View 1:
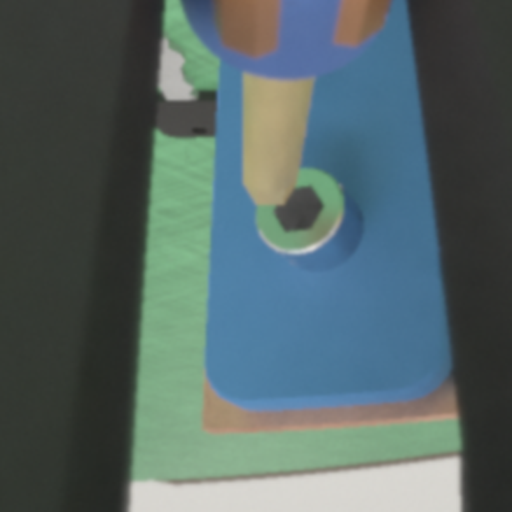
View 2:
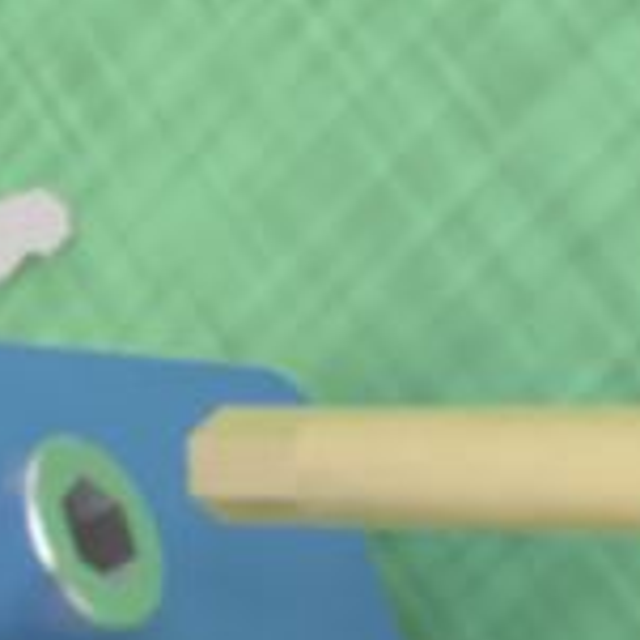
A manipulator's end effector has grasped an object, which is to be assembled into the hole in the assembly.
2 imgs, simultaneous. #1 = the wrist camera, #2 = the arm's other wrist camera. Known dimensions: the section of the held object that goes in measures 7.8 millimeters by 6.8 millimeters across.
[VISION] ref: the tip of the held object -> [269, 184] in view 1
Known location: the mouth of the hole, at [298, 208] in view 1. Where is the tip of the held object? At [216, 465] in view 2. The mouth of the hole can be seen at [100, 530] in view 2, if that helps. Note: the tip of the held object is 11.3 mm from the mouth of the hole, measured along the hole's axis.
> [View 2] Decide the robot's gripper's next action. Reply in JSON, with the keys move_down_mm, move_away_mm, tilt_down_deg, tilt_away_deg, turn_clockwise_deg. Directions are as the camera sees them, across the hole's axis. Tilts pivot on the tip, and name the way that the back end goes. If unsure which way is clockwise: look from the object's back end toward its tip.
{"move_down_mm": 0.2, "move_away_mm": 0.1, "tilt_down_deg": -20, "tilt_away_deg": 14, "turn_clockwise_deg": 0}
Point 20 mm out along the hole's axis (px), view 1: [248, 161]
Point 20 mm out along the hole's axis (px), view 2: [316, 417]
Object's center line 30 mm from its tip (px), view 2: [584, 470]
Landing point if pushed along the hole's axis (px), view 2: [98, 527]
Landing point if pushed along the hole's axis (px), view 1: [297, 209]
